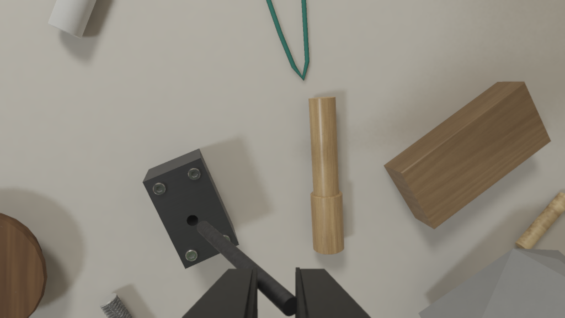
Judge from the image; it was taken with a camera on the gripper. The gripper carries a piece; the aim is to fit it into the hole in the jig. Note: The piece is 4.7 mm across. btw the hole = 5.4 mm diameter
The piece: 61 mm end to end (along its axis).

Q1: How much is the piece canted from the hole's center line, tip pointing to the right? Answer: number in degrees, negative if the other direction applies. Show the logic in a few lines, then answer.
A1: Tip at (203, 227)
50 mm back along its center line: (269, 286)
If it were straight, that would be at (209, 297)
The difference has a component of 60.8 px to the right
At about 4.02 px/mm, that's 60.8 / 4.02 = 15.1 mm
Its back end leans asin(15.1 / 50) = 18° that way, so its tip points to the left
Final answer: -18

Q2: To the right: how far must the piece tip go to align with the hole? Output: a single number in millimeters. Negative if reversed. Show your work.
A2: Tip at (203, 227), hole at (192, 220)
Gap along the axis ≈ 41.0 mm
Pushed straight in, it lands at (200, 196)
Its miss has a component of 9.0 px to the right
Scale that way ≈ 2.21 px/mm
Offset = 9.0 / 2.21 = 4.1 mm
Final answer: -4.1

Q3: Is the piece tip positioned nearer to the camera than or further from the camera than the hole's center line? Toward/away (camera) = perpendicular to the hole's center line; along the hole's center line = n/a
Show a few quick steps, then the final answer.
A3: Tip at (203, 227), hole at (192, 220)
Gap along the axis ≈ 41.0 mm
Pushed straight in, it lands at (200, 196)
Its miss has a component of 23.1 px nearer to the camera
Scale that way ≈ 2.08 px/mm
Offset = 23.1 / 2.08 = 11.1 mm
Final answer: Nearer

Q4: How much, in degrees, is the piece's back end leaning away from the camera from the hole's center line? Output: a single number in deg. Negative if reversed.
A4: 0
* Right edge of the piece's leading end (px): (209, 225)
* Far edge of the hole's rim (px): (192, 225)
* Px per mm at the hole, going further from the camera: 2.1
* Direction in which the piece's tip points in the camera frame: [-0.49, -0.17, 0.85]
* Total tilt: 18°
